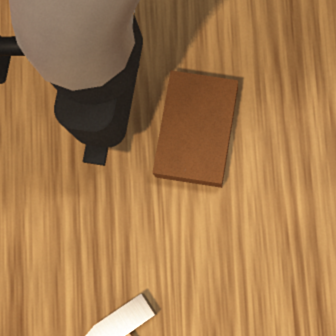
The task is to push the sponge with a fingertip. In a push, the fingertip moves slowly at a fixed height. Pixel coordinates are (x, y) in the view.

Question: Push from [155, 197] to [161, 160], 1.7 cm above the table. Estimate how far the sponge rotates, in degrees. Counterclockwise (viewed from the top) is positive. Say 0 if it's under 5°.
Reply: -8
